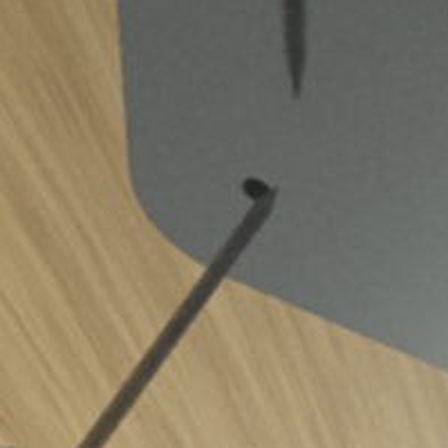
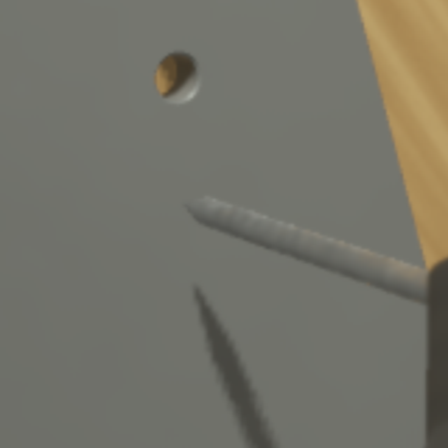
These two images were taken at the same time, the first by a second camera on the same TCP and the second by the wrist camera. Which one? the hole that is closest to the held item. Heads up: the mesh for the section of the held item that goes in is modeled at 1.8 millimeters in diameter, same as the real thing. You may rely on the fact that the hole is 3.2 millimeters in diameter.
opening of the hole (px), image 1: (256, 190)
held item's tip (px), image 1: (277, 187)
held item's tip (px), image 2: (185, 204)
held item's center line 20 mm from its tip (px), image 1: (164, 344)
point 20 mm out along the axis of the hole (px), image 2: (341, 117)
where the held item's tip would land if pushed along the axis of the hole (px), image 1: (298, 157)
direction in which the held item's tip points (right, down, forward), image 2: [-0.60, -0.10, 0.79]
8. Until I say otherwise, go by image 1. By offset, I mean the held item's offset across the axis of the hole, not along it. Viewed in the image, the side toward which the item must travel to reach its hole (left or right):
Left
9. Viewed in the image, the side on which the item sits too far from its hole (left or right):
Right
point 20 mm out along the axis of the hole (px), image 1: (151, 334)
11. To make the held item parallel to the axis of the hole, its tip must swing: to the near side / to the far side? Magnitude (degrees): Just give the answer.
0.0°
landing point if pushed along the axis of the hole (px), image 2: (156, 194)
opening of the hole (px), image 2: (177, 78)
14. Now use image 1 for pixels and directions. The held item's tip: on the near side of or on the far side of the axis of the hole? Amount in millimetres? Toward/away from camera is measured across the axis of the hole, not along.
7.8 mm to the near side
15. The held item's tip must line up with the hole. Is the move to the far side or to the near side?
far side
